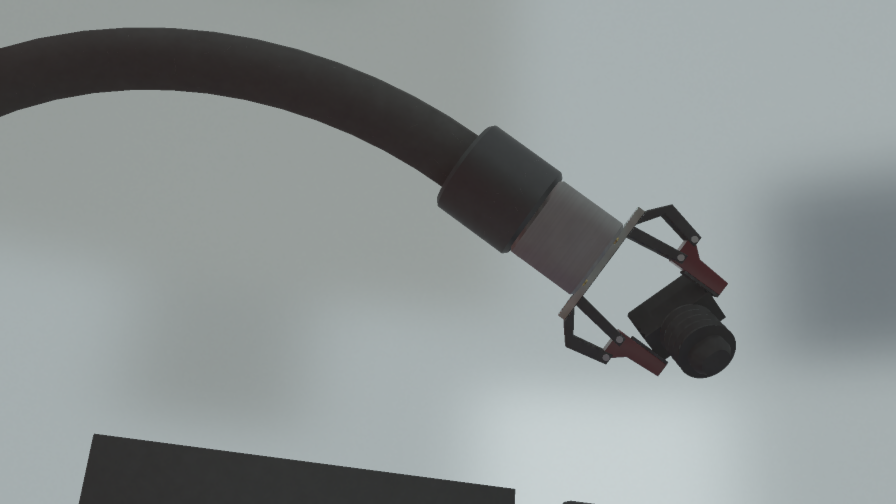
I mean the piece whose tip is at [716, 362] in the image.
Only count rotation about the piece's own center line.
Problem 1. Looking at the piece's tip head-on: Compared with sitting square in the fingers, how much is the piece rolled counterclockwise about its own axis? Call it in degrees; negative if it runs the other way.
-16
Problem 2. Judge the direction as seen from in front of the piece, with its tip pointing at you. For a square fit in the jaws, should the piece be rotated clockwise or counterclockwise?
counterclockwise
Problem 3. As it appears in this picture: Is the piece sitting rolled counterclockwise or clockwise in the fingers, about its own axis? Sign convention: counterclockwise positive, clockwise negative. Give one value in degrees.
-16
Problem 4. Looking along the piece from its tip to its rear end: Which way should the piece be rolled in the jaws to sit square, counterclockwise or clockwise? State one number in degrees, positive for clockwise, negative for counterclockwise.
-16
